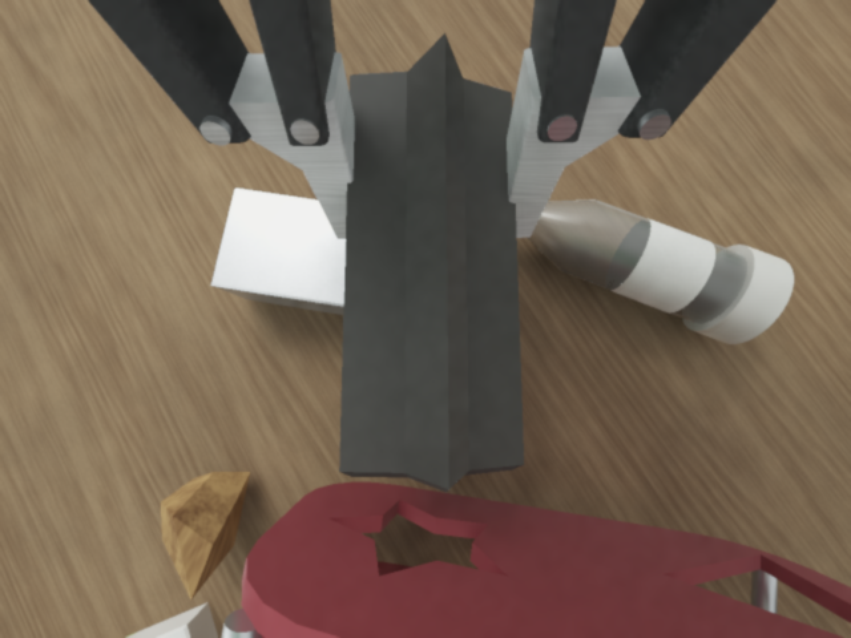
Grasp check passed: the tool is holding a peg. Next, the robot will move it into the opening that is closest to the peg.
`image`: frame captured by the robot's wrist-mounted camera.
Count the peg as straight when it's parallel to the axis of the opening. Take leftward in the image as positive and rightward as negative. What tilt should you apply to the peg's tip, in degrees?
8°

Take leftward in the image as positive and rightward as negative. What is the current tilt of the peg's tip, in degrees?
-8°
